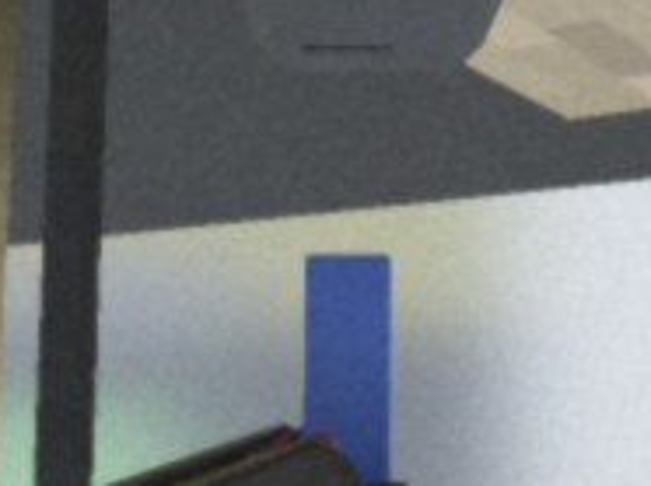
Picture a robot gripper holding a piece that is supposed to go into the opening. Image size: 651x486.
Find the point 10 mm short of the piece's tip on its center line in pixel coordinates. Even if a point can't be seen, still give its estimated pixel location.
(348, 398)
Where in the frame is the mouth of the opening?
(348, 49)
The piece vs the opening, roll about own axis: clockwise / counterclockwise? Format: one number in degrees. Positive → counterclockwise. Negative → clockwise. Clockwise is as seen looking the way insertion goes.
4
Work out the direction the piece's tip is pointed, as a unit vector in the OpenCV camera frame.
[0.00, -0.99, 0.17]
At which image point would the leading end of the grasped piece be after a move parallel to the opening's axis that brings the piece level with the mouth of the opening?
(349, 54)
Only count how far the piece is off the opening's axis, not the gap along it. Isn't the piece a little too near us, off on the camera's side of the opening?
No
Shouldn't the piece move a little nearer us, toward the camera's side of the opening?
Yes
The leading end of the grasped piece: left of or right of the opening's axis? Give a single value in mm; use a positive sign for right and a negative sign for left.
0.1
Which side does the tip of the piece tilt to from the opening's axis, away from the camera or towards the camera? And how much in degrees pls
Away, 5°
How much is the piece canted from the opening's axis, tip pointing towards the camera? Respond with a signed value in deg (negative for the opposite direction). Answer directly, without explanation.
-5
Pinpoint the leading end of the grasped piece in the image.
(349, 255)
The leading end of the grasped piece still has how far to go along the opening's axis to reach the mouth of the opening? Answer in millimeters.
14.3 mm
